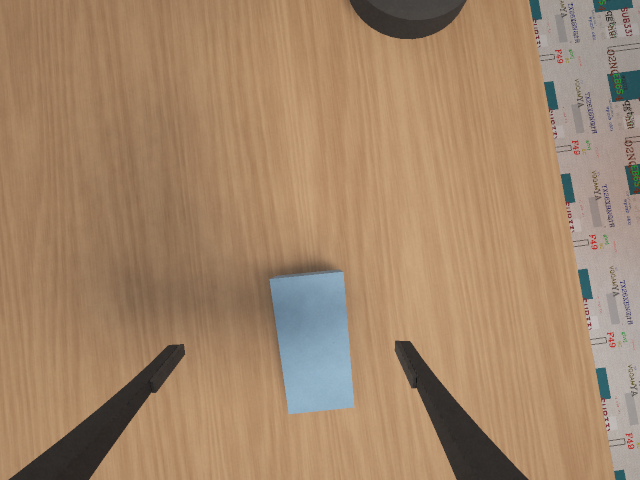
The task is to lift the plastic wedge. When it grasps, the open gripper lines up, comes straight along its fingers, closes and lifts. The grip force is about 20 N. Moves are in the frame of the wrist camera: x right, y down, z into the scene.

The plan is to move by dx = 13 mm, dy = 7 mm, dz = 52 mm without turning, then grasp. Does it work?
Yes.

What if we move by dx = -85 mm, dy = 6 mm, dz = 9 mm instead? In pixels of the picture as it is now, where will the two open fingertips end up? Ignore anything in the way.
[22, 353] and [219, 350]

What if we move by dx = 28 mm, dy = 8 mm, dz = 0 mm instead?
[244, 366] and [453, 363]

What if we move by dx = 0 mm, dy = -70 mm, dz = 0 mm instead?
[185, 199] and [394, 197]

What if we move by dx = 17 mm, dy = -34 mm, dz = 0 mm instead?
[222, 274] and [431, 271]

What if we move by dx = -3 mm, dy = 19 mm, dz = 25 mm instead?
[201, 365] and [378, 362]

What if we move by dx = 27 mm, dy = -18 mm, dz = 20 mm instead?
[252, 300] and [435, 297]

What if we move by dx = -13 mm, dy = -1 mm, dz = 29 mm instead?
[185, 327] and [358, 324]

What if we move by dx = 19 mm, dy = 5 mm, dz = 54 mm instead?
[253, 324] and [403, 322]
